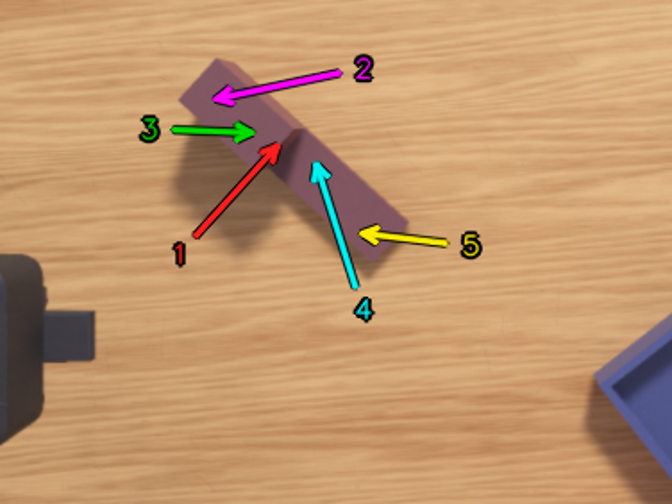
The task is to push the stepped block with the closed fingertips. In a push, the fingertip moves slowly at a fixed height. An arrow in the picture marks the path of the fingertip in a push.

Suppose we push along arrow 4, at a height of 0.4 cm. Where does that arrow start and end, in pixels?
From [355, 286] to [316, 164]

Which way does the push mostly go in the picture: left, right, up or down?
up

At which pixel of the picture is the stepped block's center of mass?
[267, 134]

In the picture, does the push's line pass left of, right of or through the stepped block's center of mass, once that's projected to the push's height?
Right of it

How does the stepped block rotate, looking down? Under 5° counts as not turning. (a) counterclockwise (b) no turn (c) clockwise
a
